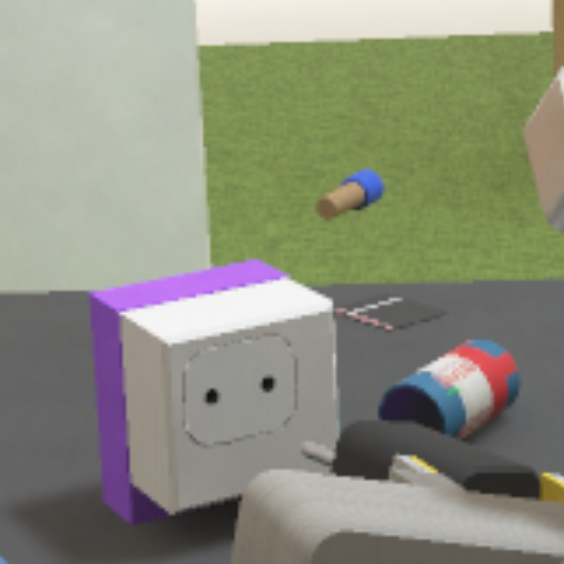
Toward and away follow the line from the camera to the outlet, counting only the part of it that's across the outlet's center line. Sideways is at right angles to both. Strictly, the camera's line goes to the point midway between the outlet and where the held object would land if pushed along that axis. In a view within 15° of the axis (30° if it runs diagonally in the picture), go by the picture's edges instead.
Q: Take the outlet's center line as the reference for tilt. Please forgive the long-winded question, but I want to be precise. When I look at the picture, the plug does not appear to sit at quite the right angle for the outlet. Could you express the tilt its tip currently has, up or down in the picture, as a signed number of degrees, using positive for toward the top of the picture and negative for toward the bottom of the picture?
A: -7°
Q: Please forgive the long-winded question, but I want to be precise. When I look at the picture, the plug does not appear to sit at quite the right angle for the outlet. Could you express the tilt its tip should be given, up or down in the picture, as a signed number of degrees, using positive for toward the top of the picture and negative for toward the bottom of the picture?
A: +7°
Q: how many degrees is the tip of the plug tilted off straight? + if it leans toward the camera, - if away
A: +9°
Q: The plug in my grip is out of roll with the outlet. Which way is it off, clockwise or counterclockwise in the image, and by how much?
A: Clockwise, by 16°.
